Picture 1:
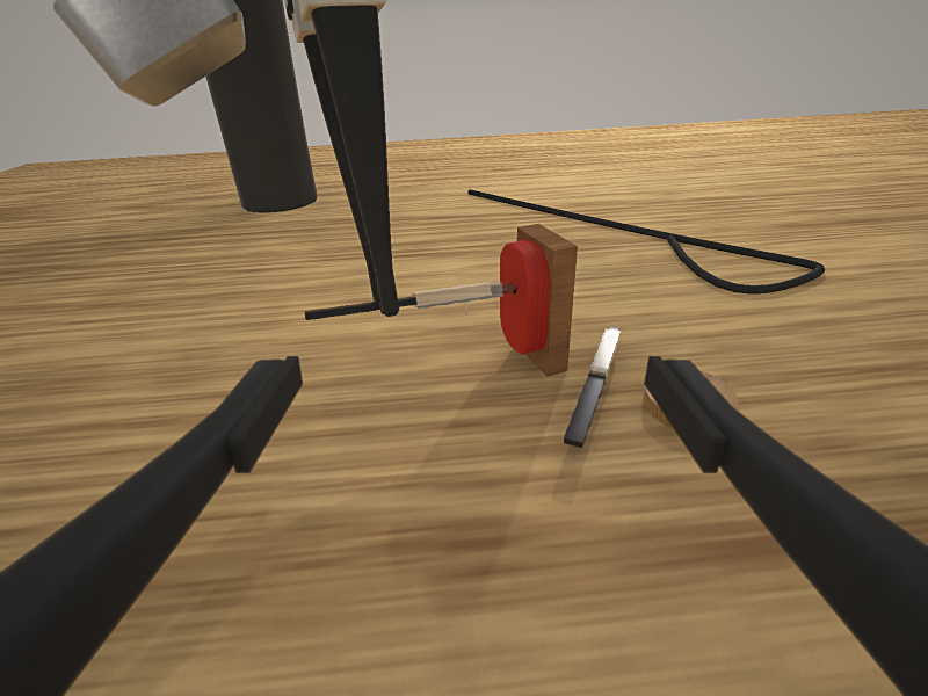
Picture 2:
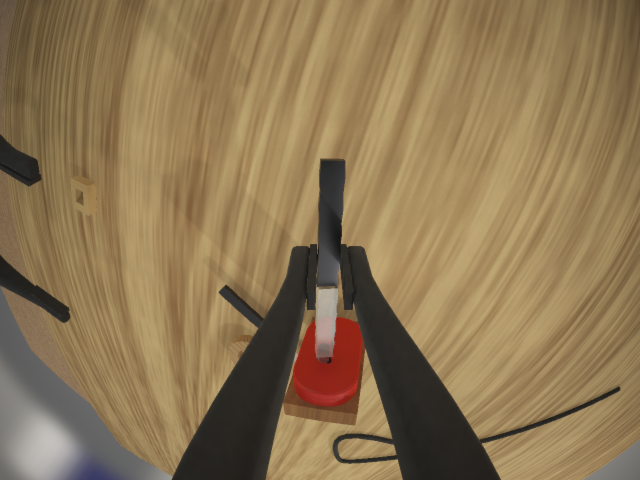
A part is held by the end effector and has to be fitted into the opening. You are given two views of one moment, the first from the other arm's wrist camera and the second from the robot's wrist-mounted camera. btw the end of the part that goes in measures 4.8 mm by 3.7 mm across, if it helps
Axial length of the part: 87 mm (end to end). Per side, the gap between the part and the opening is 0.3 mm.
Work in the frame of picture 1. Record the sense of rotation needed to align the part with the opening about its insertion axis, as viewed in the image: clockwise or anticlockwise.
clockwise

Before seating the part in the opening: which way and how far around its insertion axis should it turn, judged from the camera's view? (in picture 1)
clockwise 18°

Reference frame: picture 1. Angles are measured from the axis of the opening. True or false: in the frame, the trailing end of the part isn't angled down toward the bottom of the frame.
True

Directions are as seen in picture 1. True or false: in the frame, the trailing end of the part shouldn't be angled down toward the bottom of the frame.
False

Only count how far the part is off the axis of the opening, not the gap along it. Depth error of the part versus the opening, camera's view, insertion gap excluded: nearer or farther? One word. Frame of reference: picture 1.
nearer

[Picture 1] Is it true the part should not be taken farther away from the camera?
No

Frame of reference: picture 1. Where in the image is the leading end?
(514, 286)

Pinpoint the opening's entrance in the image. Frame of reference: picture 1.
(514, 288)

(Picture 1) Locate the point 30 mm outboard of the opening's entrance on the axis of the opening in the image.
(448, 302)

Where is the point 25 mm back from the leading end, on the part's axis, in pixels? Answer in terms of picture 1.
(459, 294)

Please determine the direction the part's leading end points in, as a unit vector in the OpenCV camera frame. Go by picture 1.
[0.94, -0.16, 0.29]

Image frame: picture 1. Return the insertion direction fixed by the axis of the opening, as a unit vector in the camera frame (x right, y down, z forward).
[0.93, -0.23, 0.29]

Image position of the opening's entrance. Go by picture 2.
(325, 360)

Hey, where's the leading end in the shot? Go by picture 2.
(323, 361)

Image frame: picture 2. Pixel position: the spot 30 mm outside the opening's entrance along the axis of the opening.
(325, 309)

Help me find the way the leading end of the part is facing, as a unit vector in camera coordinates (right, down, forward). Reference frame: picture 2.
[-0.03, 0.88, 0.48]

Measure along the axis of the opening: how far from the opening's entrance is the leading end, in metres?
0.0002 m

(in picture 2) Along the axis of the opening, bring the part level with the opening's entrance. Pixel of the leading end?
(323, 361)

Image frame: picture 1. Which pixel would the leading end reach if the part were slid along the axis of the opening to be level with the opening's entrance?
(514, 286)
